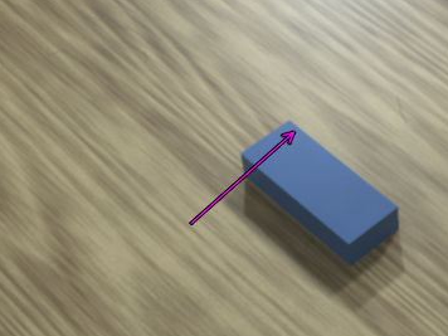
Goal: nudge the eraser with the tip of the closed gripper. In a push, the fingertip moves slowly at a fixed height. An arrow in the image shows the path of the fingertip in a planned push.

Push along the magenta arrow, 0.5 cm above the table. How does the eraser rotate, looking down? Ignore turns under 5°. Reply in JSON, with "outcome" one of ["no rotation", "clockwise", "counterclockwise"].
{"outcome": "clockwise"}
